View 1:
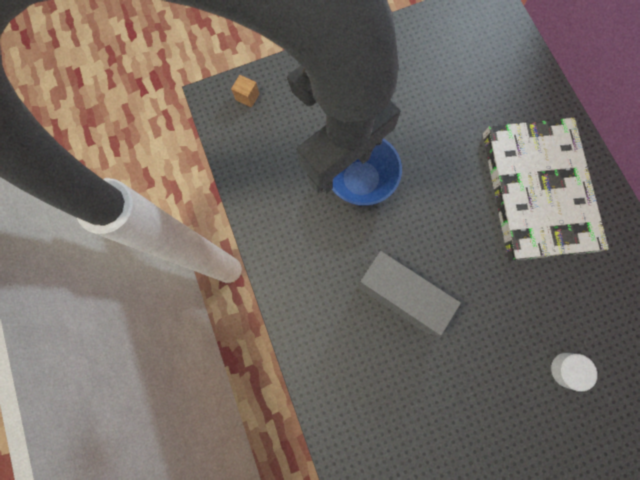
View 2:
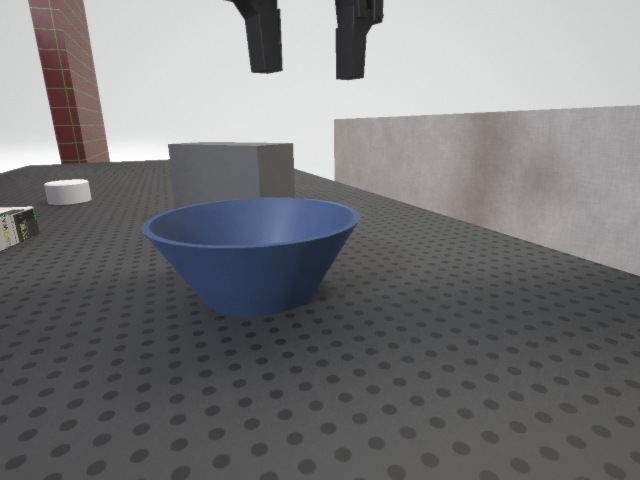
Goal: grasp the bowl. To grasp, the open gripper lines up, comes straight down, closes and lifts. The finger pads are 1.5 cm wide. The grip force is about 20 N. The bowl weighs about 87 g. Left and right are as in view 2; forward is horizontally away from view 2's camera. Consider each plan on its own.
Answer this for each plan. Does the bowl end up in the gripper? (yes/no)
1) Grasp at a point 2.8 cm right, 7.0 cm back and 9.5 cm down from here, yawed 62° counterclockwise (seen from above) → no
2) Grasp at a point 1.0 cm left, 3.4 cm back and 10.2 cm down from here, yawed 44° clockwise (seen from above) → no
